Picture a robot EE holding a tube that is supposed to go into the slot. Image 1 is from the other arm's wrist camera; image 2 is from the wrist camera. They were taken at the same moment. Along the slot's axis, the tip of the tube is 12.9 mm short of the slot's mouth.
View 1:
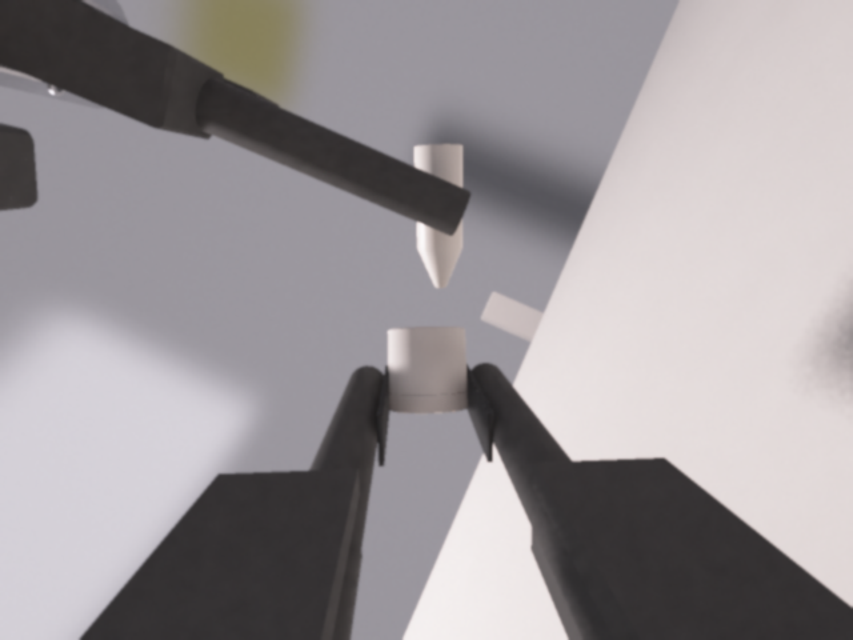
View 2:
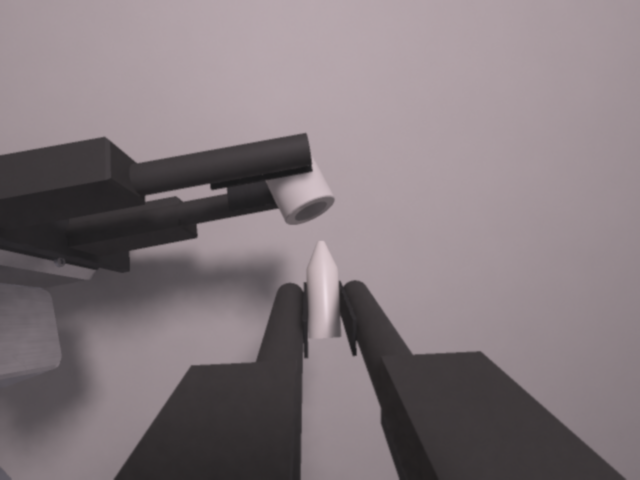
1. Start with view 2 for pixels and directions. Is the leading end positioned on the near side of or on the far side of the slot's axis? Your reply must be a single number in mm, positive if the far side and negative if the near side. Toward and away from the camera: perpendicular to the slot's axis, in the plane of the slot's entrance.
+4.5
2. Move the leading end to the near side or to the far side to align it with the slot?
Near side
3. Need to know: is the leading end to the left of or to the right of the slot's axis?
Left
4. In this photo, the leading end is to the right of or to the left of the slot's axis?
Left
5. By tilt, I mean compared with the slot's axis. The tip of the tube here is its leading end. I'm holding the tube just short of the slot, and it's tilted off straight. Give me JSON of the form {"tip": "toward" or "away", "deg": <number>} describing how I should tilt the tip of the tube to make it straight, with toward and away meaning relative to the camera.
{"tip": "toward", "deg": 4}
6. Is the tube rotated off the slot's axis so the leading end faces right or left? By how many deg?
23° right
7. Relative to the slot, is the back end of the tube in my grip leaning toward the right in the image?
No
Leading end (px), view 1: [440, 286]
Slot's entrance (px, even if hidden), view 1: [426, 329]
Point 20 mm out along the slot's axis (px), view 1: [425, 265]
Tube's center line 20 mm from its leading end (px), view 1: [439, 219]
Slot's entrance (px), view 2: [310, 211]
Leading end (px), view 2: [320, 241]
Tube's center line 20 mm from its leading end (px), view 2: [322, 288]
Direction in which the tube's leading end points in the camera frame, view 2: [-0.04, -0.96, 0.27]
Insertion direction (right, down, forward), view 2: [-0.44, -0.87, 0.23]
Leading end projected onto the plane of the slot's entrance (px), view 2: [307, 216]
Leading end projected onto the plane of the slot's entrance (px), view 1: [442, 328]
